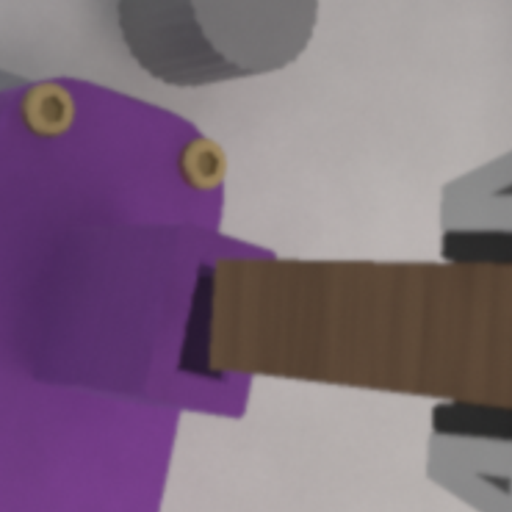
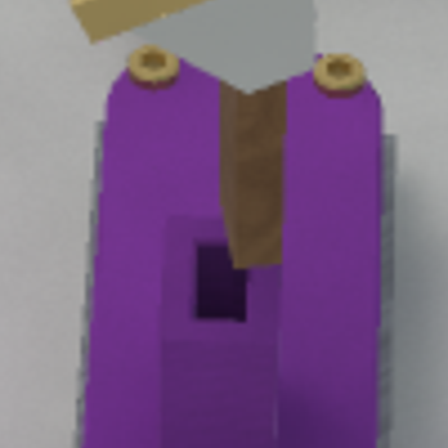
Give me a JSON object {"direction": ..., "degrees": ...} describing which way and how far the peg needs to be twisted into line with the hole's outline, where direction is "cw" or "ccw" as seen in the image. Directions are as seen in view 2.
{"direction": "cw", "degrees": 11}
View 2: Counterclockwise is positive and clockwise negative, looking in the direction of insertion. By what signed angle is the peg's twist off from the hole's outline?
+11°
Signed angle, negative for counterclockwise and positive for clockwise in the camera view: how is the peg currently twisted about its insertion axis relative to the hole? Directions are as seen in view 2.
-11°
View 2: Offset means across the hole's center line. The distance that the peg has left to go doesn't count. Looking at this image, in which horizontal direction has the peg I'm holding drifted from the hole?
To the right.
